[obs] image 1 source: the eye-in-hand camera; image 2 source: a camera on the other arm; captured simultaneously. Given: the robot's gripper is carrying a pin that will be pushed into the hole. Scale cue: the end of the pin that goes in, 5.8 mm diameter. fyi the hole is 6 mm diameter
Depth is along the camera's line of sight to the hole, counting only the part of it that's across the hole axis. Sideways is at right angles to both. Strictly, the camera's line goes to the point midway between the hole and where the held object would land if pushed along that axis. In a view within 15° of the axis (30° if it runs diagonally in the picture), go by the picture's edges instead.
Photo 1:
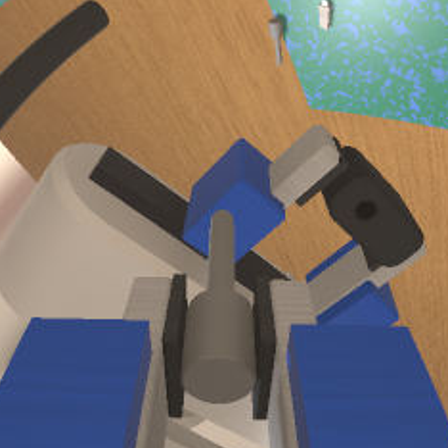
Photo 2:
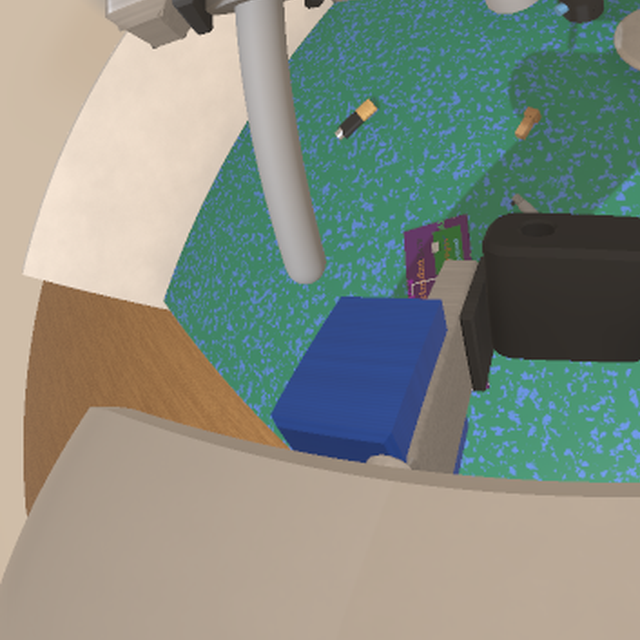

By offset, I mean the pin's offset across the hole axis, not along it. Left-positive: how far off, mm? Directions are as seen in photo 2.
35.8 mm
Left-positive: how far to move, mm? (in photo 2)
-35.8 mm
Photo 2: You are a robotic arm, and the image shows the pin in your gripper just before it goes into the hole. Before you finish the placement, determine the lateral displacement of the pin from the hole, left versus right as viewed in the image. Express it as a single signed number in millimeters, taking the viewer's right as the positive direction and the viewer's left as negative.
-35.8 mm
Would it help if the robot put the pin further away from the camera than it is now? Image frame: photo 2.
Yes
